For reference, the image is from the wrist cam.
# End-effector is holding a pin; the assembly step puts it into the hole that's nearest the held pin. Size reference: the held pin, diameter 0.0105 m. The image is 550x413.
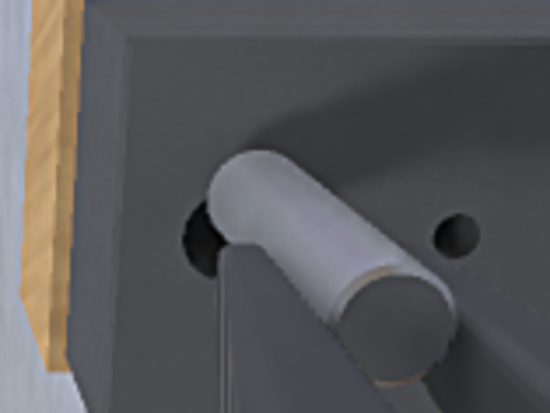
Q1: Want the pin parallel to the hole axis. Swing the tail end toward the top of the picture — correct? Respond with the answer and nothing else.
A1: No
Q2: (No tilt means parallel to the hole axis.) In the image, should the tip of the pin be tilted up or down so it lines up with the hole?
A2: up
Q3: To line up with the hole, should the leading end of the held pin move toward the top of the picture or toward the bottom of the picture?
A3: Down
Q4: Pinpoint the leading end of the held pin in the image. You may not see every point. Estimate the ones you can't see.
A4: (255, 196)
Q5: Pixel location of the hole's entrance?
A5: (230, 236)
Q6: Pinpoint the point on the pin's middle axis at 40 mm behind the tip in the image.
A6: (375, 310)
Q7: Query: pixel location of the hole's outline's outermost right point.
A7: (277, 236)
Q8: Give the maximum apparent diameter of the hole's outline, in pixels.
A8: 97 px
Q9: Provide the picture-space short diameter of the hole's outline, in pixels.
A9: 87 px
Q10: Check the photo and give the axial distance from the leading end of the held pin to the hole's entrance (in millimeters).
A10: 7 mm
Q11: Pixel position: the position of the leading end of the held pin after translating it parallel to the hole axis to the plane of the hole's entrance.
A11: (238, 179)
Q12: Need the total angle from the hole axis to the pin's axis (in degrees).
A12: 2 degrees
